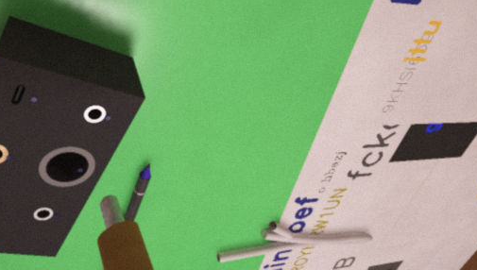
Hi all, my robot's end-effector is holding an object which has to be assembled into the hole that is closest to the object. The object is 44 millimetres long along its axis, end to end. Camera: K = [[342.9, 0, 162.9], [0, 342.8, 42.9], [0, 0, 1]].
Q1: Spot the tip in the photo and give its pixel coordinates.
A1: (107, 199)
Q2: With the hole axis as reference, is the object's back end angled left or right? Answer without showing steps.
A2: Right
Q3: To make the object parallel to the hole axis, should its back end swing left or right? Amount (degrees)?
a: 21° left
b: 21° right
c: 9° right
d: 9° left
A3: d
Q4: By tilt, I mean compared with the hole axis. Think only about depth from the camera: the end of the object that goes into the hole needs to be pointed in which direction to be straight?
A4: Away from the camera
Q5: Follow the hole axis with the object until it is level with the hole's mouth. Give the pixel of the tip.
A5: (98, 116)
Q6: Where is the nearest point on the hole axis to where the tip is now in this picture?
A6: (102, 197)
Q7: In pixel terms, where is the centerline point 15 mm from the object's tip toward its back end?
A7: (122, 248)
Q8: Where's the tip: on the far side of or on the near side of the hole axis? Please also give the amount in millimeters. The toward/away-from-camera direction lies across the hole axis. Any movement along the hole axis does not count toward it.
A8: 1.3 mm to the far side
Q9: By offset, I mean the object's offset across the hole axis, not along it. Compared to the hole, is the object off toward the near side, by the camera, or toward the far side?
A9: Toward the far side, 1.3 mm.
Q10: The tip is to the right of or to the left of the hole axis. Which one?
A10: Right
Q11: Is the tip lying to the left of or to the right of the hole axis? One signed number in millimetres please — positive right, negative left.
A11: 1.5
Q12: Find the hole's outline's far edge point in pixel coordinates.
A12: (95, 119)
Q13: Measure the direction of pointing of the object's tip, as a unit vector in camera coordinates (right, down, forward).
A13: [-0.38, -0.54, 0.75]
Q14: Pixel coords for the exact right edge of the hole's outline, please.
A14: (102, 113)
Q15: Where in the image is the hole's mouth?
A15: (94, 114)
